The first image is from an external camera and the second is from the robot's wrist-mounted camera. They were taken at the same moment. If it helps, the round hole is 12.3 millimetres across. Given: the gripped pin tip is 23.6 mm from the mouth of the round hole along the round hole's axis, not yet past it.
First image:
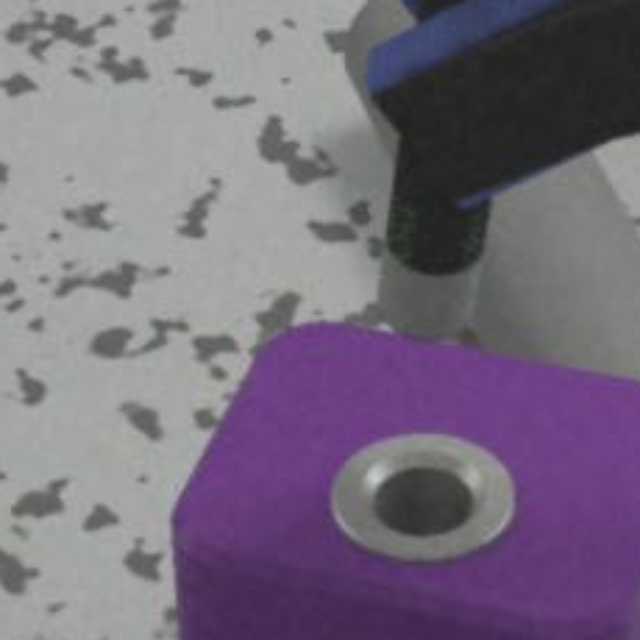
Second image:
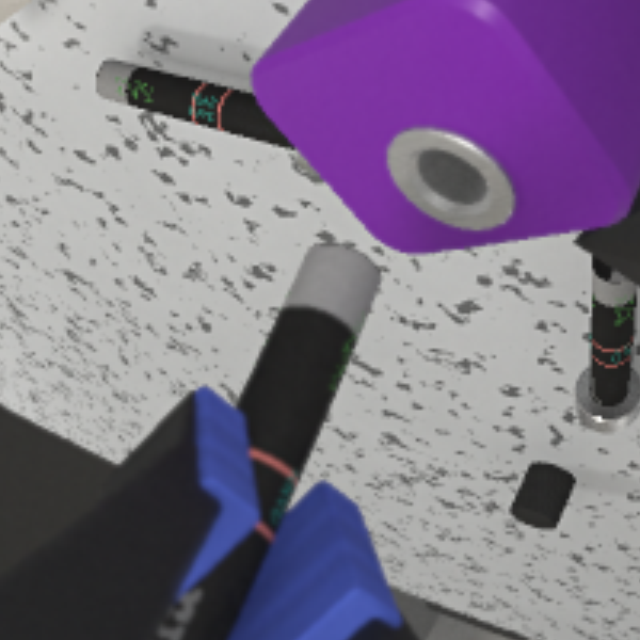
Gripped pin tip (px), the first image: (424, 304)
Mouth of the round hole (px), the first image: (422, 493)
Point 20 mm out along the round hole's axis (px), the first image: (420, 364)
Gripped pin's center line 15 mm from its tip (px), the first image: (438, 215)
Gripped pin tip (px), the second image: (343, 268)
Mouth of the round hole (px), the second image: (448, 183)
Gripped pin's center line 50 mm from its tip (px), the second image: (201, 583)
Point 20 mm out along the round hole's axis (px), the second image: (388, 279)
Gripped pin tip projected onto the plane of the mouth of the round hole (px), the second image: (417, 155)
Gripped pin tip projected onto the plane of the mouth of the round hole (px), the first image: (427, 455)
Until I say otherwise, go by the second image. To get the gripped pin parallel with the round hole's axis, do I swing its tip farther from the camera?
No
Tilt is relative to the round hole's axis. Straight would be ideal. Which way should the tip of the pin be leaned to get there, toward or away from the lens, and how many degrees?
Toward the lens, 5°
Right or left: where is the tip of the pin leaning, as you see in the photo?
left
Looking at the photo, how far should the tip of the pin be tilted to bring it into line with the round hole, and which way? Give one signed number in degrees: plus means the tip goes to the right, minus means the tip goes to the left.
9°
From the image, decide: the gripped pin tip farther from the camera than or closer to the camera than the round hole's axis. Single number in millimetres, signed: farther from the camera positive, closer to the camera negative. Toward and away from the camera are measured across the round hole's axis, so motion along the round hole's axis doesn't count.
-2
